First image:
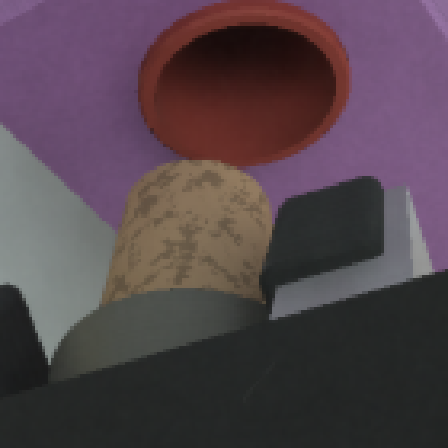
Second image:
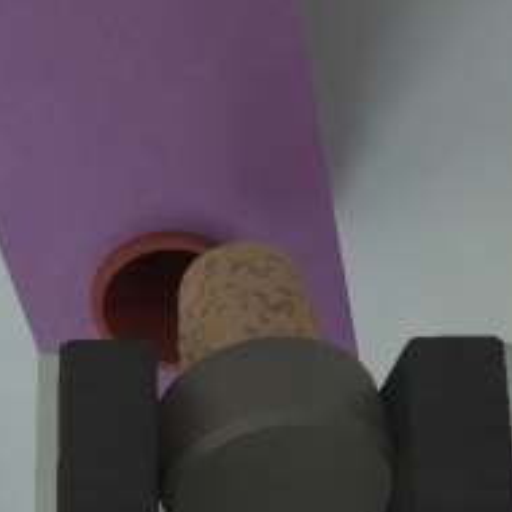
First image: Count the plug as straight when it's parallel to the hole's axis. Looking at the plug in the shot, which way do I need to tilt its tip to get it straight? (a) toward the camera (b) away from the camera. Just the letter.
a
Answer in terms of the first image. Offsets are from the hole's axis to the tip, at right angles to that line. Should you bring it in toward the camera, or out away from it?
In toward the camera
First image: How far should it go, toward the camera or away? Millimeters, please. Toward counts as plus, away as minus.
+8 mm
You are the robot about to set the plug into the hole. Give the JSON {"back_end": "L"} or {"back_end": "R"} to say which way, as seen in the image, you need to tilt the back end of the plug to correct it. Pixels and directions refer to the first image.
{"back_end": "R"}
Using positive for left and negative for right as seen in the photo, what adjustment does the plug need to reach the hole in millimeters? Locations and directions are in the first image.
-6 mm
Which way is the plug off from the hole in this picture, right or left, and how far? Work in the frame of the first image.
Left, 6 mm
